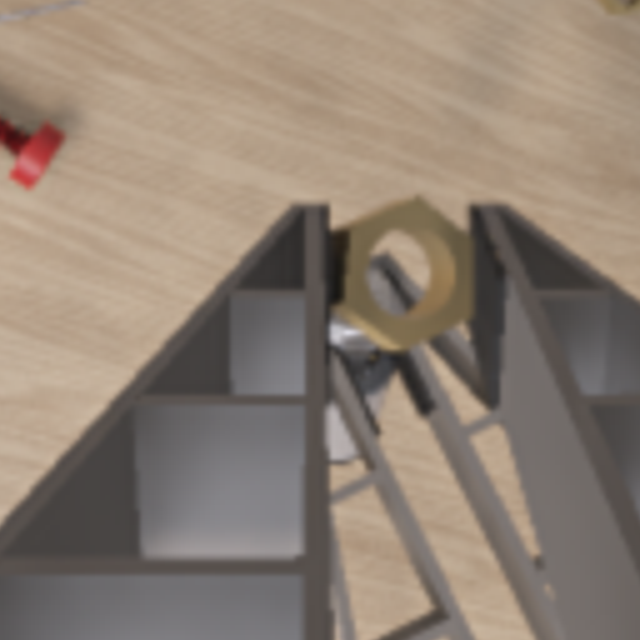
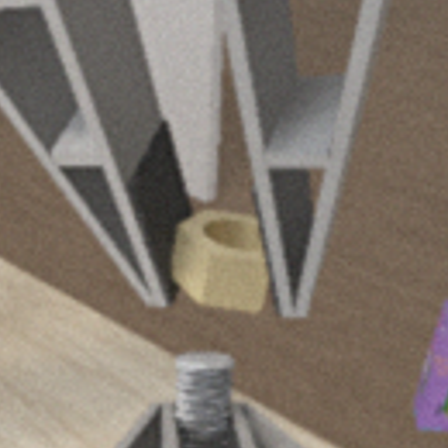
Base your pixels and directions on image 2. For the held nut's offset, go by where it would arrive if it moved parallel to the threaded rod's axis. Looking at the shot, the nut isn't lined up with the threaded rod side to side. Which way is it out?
Right
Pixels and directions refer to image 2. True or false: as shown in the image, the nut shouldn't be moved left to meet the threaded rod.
False
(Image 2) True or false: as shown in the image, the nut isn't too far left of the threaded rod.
True
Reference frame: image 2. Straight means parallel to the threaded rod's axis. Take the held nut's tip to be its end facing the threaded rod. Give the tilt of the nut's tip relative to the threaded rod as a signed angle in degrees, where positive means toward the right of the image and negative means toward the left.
-9°
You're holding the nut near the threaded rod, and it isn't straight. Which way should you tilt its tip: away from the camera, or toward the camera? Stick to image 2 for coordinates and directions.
toward
